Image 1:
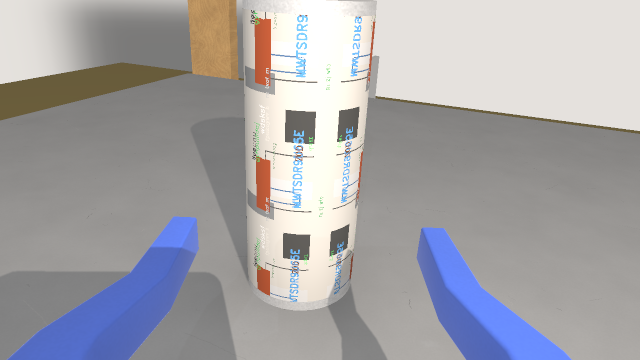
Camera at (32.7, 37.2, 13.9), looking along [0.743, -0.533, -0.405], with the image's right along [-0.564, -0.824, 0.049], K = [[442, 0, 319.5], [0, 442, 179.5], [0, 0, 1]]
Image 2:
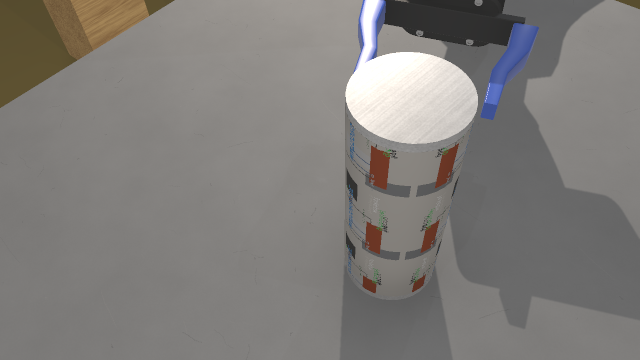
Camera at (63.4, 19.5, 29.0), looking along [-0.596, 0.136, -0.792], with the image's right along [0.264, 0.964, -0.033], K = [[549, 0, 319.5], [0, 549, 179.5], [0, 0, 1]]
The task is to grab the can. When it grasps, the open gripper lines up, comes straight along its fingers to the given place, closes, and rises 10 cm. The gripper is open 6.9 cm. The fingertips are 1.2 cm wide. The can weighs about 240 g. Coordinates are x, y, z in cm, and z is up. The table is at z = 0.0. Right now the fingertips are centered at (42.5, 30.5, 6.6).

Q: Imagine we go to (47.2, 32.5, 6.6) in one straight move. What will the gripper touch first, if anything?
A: Nothing
